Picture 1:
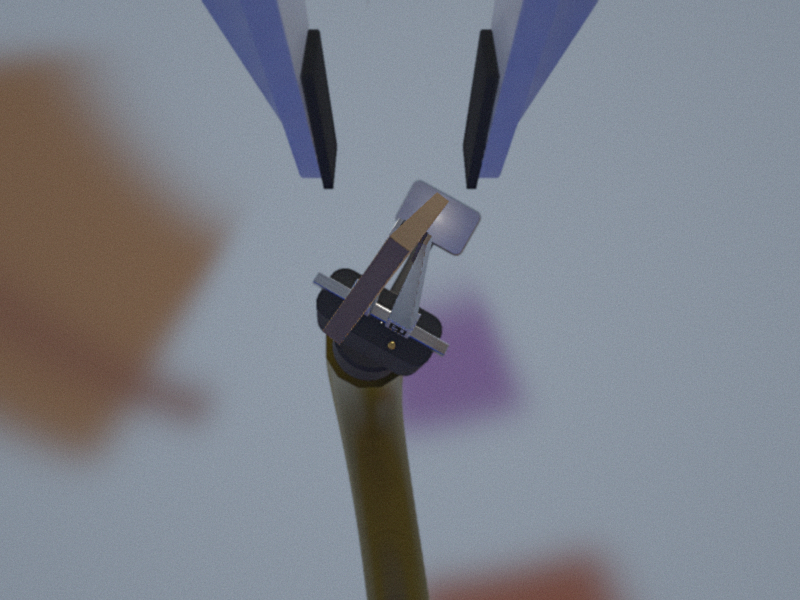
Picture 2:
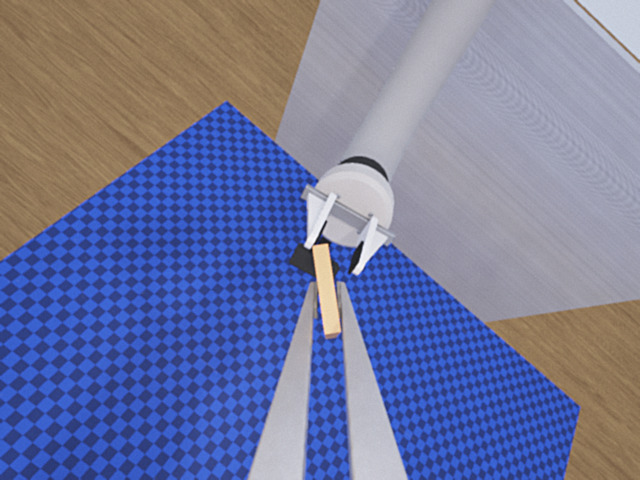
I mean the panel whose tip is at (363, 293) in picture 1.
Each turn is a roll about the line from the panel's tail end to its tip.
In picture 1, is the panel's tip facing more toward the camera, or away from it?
toward
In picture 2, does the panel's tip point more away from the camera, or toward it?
away
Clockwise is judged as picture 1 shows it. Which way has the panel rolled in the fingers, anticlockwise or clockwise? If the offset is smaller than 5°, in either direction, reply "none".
clockwise
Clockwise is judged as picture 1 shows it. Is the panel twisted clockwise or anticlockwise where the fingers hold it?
clockwise
